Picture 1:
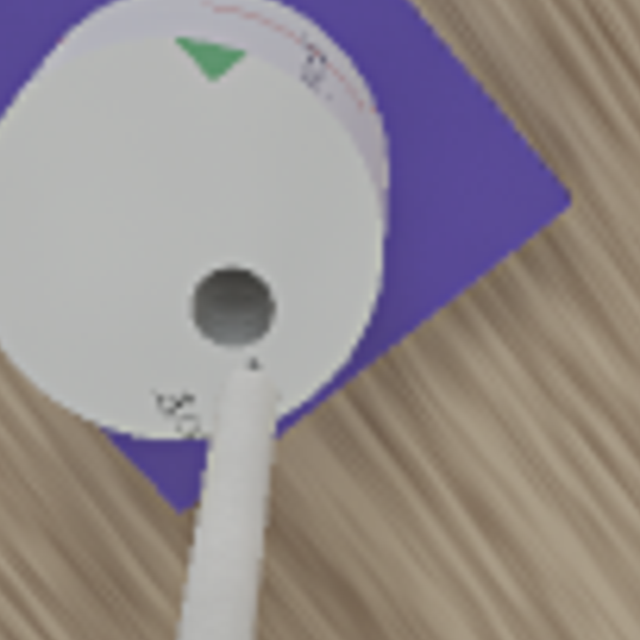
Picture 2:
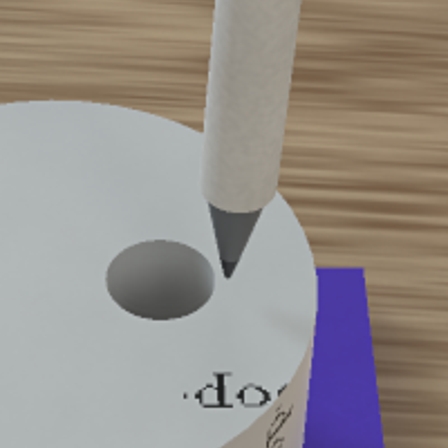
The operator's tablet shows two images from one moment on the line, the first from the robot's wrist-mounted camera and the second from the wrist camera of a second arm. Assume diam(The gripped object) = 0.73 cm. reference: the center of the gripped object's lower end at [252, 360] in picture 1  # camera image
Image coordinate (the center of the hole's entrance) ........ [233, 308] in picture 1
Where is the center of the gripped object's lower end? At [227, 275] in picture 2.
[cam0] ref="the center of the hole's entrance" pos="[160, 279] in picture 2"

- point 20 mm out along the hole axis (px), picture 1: [219, 358]
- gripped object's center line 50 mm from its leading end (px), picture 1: [231, 522]
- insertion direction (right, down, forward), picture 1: [0.00, -0.34, 0.94]
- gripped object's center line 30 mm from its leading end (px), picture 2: [253, 40]
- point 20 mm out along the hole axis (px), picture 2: [164, 131]
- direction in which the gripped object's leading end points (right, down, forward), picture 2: [-0.03, 0.65, 0.76]
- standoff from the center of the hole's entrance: 3 mm
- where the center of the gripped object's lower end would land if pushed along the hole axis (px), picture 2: [226, 293]
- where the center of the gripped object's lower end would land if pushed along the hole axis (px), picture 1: [254, 354]

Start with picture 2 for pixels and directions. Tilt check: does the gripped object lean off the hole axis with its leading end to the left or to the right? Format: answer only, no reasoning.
left

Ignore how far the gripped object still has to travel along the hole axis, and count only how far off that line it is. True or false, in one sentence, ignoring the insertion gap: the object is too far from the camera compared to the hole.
False, it is not too far from the camera.

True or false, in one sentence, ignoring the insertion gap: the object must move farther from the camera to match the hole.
True, it must move farther from the camera.
